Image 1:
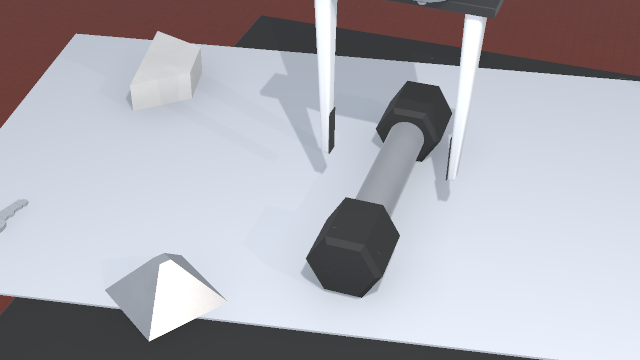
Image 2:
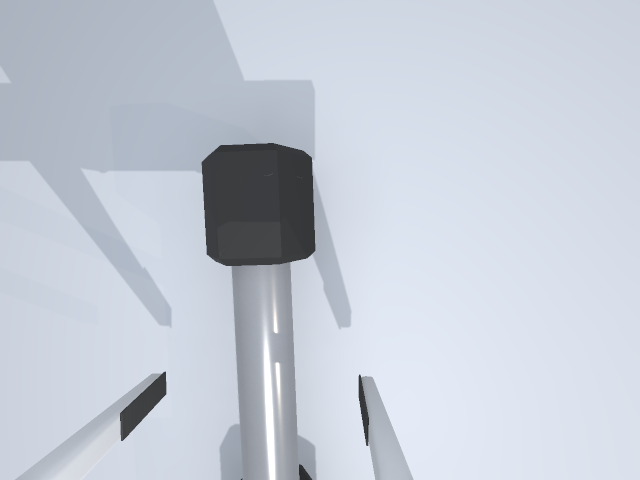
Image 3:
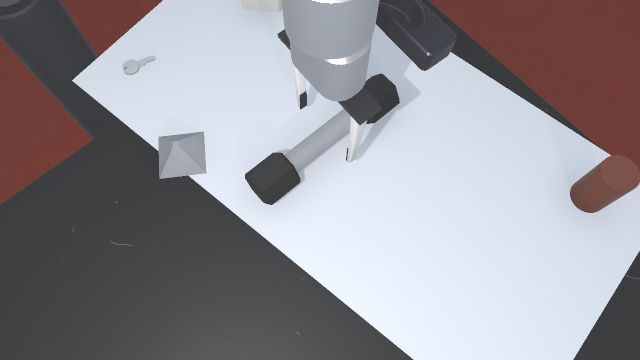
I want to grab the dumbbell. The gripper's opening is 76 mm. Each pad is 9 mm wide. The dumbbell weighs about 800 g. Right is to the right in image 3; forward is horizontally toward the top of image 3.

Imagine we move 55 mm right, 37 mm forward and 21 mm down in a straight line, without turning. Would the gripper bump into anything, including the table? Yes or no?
No
